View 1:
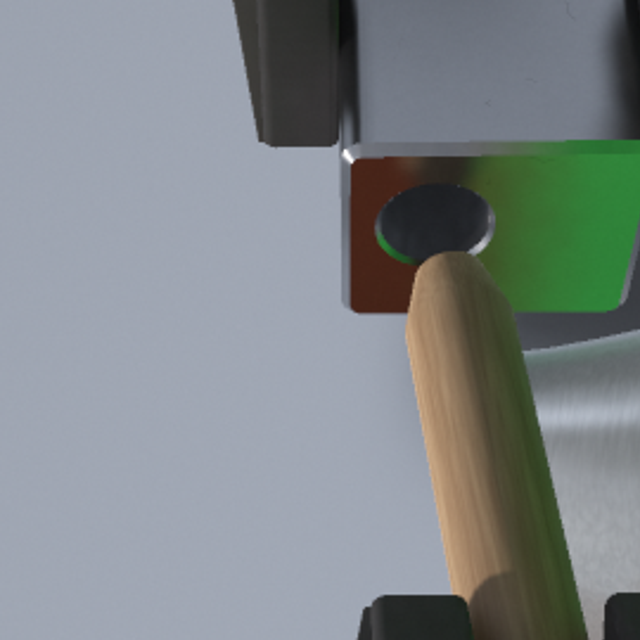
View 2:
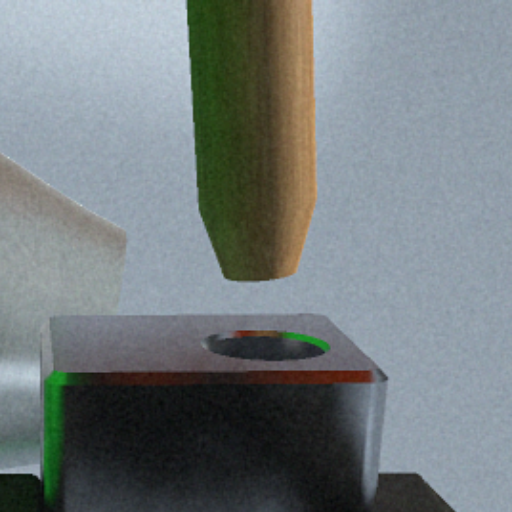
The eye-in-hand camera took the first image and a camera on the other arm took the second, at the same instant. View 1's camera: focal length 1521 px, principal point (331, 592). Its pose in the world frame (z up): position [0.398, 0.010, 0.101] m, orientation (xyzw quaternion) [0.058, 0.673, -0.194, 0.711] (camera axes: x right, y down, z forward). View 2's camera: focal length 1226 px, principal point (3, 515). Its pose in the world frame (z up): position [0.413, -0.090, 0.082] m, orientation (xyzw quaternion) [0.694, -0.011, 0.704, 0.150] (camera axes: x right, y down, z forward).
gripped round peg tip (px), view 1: (449, 275)
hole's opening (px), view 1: (435, 226)
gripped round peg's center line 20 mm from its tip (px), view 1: (476, 409)
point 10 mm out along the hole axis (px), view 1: (438, 290)
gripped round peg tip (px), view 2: (260, 273)
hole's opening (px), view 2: (265, 344)
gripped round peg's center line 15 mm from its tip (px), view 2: (254, 135)
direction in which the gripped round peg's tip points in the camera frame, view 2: [0.12, 0.92, 0.38]
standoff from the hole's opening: 8.5 mm
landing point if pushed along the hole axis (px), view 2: (255, 346)
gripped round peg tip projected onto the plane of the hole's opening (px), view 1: (446, 221)
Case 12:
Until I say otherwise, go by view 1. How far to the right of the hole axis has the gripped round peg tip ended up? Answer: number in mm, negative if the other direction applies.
1.4
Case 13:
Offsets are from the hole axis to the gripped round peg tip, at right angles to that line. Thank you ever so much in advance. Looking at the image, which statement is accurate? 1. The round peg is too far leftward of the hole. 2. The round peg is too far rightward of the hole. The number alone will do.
2
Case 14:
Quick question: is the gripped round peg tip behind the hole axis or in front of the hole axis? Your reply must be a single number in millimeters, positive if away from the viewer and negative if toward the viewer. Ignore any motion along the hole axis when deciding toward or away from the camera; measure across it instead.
-0.8
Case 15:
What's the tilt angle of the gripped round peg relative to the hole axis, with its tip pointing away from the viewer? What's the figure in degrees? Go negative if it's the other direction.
0
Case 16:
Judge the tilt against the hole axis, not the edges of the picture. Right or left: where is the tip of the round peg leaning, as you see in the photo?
left
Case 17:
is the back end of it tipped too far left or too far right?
right
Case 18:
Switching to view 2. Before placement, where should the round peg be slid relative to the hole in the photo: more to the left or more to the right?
It should be slid more to the right.
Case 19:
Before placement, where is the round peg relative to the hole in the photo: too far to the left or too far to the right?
It's too far to the left.
